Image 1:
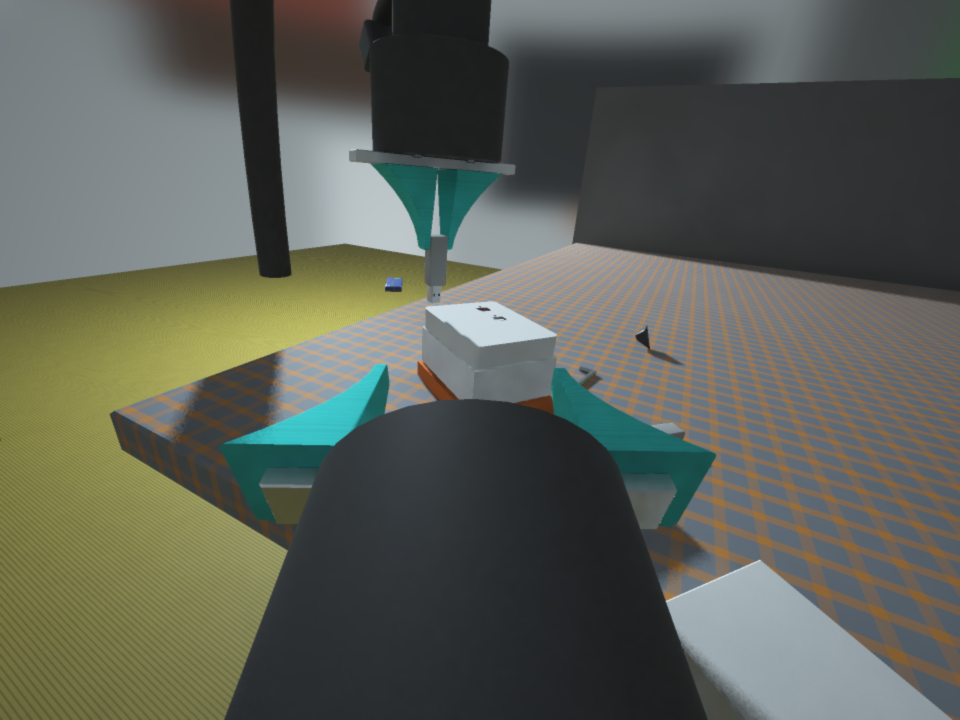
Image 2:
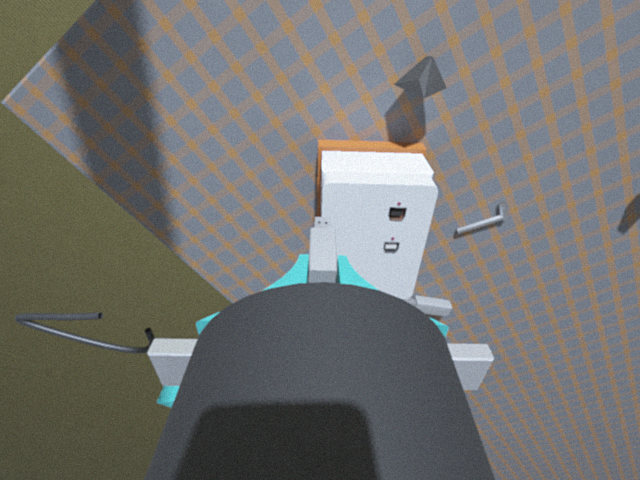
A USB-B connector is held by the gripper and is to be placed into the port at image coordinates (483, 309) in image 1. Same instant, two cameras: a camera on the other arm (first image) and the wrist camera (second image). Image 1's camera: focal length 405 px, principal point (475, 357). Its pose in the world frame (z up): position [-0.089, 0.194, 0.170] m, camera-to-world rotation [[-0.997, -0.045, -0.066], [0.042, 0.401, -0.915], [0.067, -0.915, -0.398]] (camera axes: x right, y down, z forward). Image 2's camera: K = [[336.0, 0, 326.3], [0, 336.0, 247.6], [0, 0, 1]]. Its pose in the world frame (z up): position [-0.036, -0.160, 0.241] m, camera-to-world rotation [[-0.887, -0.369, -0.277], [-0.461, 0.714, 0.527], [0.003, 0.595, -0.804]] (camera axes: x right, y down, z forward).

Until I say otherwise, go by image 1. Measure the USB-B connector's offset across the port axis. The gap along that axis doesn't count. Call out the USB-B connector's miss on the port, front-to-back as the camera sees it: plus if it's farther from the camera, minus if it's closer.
-19.1 mm
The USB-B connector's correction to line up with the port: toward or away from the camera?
Away
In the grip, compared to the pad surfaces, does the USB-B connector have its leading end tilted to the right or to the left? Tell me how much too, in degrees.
1 degree left
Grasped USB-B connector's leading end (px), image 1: (434, 301)
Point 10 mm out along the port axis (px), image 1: (485, 296)
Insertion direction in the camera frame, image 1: [-0.07, 0.91, 0.40]
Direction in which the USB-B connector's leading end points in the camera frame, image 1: [-0.08, 0.92, 0.39]
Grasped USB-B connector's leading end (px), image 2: (322, 222)
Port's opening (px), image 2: (397, 214)
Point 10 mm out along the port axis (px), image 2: (400, 224)
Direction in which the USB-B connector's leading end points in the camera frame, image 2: [-0.01, -0.59, 0.80]
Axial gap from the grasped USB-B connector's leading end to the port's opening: 9.1 mm
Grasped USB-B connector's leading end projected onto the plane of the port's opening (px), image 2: (322, 213)
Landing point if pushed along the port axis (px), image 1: (433, 314)
